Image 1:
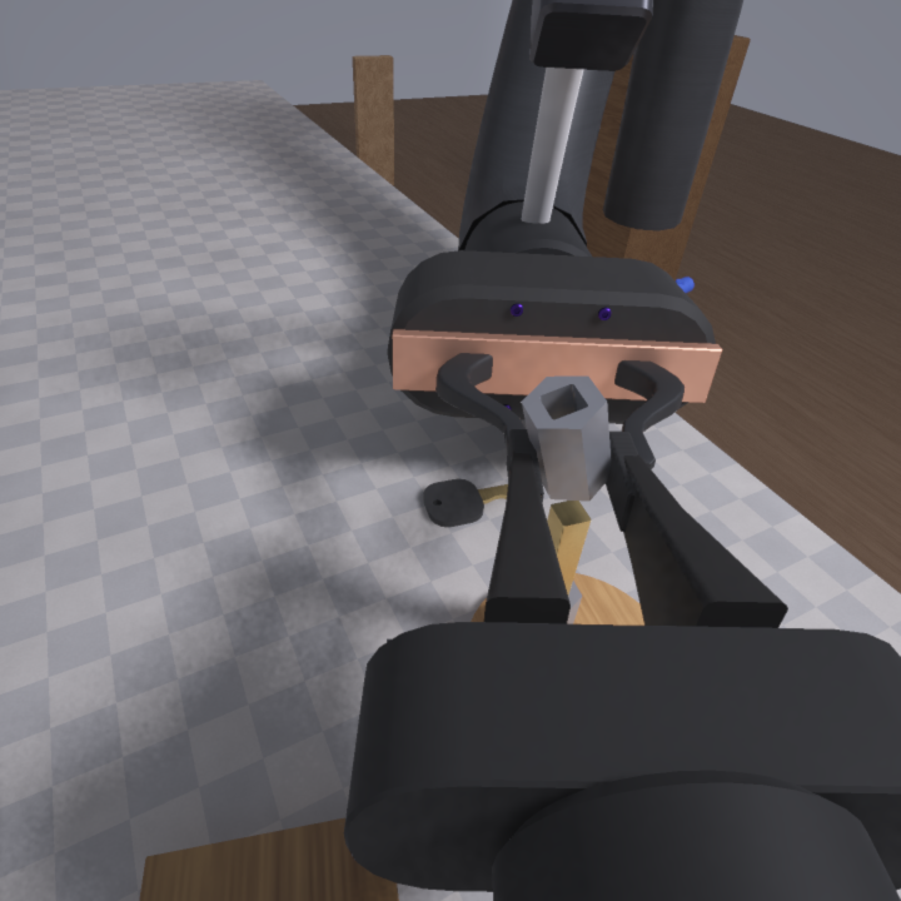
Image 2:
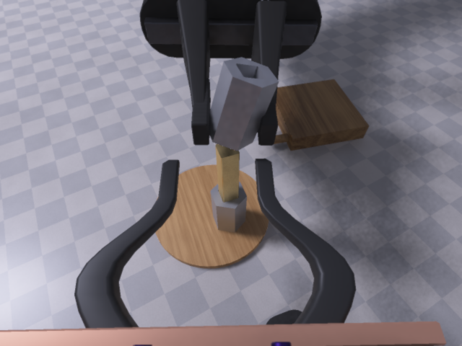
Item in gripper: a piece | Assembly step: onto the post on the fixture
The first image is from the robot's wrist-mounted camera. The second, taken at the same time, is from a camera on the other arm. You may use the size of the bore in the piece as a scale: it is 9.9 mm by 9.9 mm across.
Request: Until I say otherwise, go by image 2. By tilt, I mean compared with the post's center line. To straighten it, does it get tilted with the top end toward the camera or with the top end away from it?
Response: Top toward
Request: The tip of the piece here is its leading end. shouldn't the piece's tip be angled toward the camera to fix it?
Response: no
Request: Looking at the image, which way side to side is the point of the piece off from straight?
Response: Left
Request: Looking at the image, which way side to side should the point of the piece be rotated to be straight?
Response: Right
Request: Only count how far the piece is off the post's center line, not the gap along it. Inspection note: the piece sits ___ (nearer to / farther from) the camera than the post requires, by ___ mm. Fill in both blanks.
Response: Nearer to, 3.1 mm
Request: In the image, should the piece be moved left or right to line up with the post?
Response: Left
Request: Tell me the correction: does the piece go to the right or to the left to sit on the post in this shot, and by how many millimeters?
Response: To the left, 1.0 millimeters
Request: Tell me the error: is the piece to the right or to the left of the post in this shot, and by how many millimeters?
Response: To the right, 1.0 millimeters
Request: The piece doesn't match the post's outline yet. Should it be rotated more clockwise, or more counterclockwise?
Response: It should be rotated more counterclockwise.
